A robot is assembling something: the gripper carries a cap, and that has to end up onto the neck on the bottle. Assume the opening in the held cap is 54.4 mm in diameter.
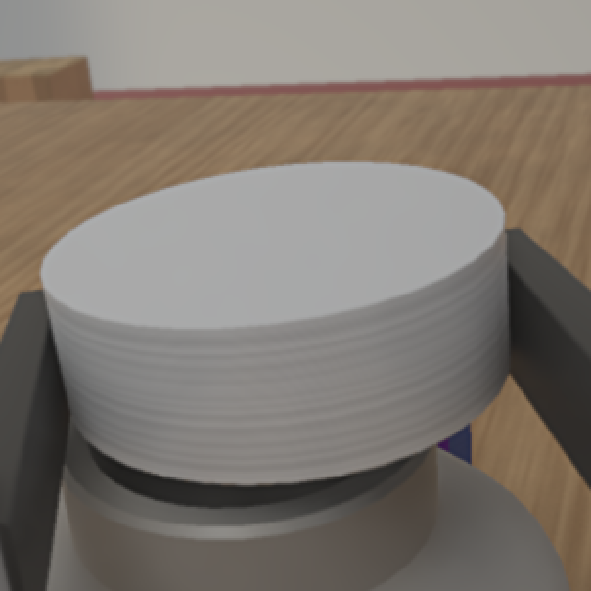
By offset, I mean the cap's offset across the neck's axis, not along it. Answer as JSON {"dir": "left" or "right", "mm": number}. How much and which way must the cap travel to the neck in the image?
{"dir": "left", "mm": 6.5}

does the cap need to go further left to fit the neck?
yes

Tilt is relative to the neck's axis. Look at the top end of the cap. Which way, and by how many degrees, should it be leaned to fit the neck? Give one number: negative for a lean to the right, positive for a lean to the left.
-2°
